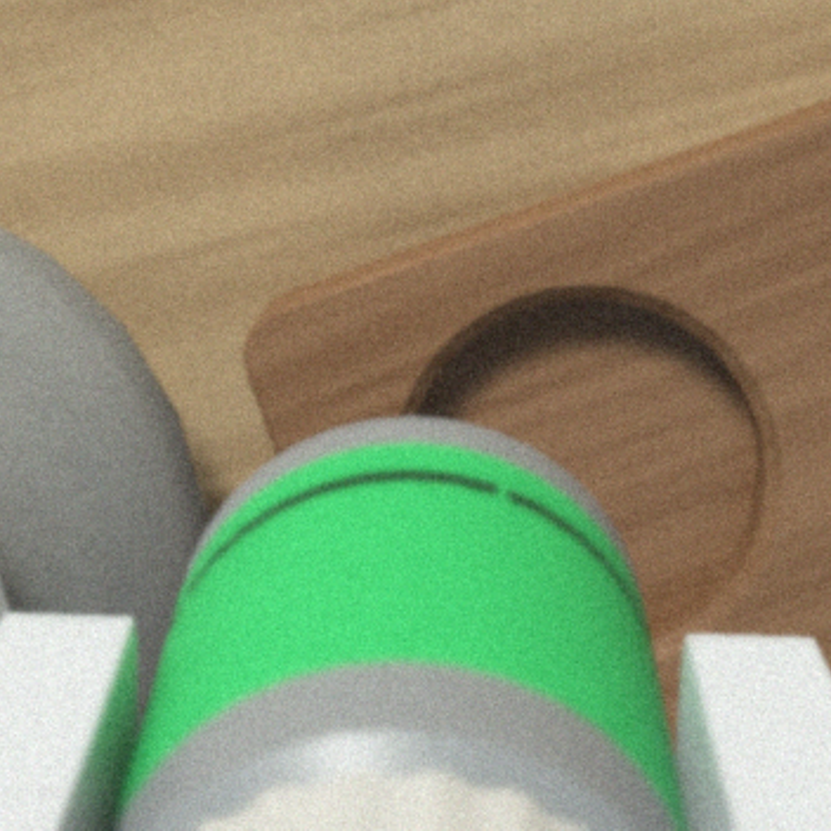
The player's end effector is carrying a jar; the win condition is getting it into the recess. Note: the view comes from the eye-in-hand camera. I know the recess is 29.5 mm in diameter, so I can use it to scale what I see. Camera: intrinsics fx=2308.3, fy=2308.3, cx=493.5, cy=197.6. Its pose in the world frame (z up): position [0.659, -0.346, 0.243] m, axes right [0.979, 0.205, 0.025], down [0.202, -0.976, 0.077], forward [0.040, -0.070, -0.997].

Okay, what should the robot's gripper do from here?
Tilt the jar's tail end 9° toward the top of the picture, pivoting on its leading end. Move the jar 13.5 mm right and 0.7 mm toward the bottom of the picture. Then slide it straight in.
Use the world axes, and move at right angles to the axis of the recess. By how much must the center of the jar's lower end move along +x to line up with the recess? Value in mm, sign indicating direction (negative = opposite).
13.4
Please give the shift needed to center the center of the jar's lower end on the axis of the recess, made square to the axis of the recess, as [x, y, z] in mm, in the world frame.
[13.4, 2.1, 0.0]
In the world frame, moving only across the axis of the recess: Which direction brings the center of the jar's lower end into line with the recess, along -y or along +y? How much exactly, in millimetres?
+y, 2.1 mm
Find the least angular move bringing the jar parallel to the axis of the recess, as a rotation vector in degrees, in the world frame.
[-9, -1, 0]
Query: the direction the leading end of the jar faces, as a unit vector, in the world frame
[-0.02, 0.16, -0.99]
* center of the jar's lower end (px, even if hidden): (412, 625)
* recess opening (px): (586, 481)
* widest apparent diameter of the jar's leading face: 395 px
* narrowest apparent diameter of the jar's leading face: 364 px
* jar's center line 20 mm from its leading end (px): (405, 785)
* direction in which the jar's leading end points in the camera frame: [-0.02, -0.24, 0.97]
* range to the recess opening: 18.8 cm
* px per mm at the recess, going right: 12.4
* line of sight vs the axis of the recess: 12°
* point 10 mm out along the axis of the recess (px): (594, 507)
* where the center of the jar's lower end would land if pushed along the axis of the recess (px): (418, 474)
